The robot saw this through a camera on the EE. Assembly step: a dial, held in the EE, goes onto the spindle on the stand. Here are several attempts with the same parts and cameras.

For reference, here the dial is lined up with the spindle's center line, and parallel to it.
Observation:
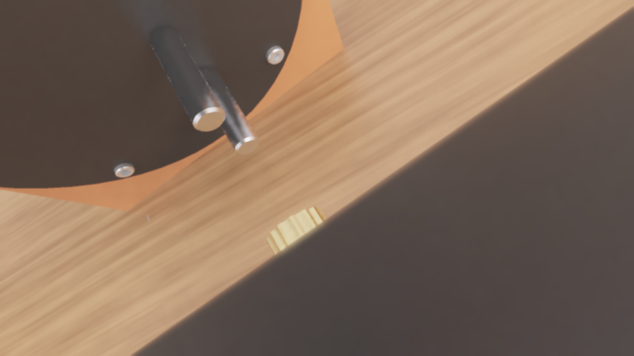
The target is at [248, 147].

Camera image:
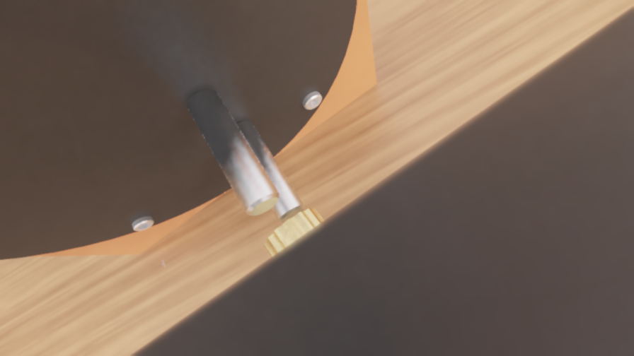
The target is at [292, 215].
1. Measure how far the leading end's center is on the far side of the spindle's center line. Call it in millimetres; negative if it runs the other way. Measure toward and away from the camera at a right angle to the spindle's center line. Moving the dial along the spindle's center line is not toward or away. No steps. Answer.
0.6
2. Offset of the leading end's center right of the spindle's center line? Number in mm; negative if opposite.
-2.2
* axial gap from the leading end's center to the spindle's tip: 2.5 mm

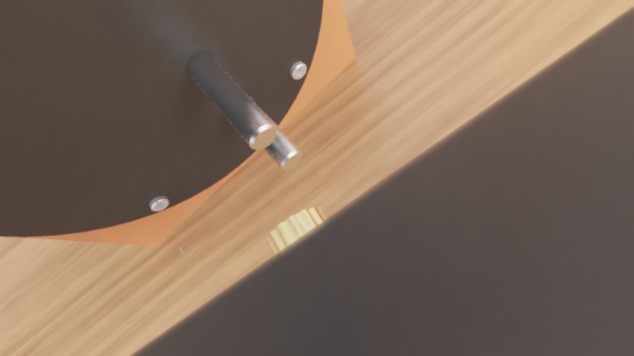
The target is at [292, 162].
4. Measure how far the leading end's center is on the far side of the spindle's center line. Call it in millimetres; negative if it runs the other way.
-3.1
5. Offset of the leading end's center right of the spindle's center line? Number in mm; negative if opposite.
-11.5
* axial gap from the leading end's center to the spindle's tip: 16.6 mm

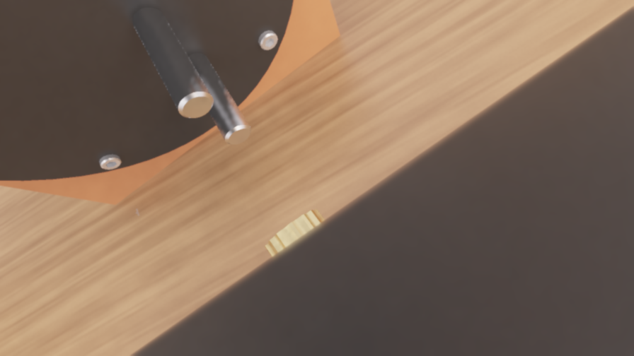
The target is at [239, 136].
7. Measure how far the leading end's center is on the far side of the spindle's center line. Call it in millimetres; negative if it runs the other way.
4.3
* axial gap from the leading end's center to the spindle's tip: 30.3 mm

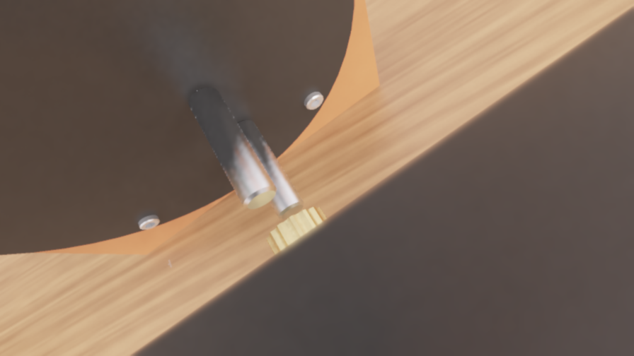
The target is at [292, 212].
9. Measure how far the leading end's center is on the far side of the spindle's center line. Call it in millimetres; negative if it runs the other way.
0.4
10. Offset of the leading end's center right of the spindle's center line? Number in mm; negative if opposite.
-1.4
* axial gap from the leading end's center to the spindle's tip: 3.2 mm

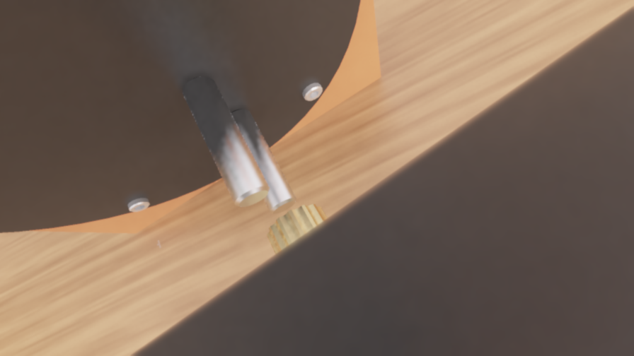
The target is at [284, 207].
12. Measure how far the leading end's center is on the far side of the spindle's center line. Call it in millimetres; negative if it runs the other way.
3.0
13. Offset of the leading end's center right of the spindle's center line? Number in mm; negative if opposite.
0.6
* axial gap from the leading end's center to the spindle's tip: 4.8 mm

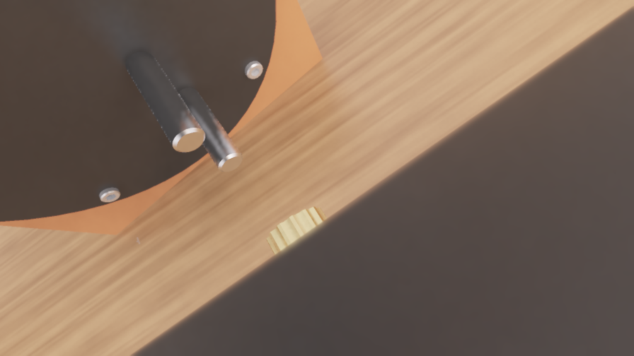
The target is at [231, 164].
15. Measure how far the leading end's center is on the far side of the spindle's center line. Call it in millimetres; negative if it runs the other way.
-1.0
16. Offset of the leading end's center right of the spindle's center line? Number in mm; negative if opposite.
4.8
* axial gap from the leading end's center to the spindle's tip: 27.5 mm
